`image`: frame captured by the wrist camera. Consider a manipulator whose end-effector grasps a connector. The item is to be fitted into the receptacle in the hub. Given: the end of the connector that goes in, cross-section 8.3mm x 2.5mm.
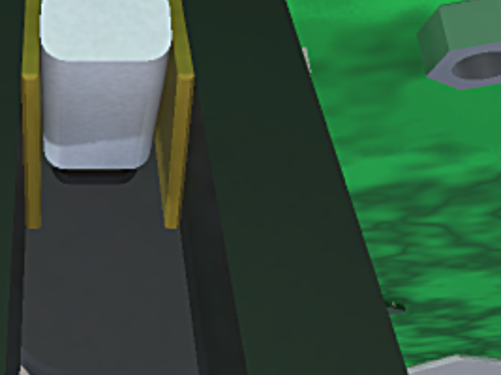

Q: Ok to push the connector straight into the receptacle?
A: Yes. It's lined up and straight, so guide it straight in.
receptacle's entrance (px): [94, 165]
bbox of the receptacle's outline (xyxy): [59, 154, 129, 177]
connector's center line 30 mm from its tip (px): [103, 43]
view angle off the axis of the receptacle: 21°
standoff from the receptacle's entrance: 1.8 mm
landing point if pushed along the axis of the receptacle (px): [94, 165]
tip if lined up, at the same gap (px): [94, 160]
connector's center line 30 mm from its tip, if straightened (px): [103, 43]
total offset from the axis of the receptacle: 0.1 mm
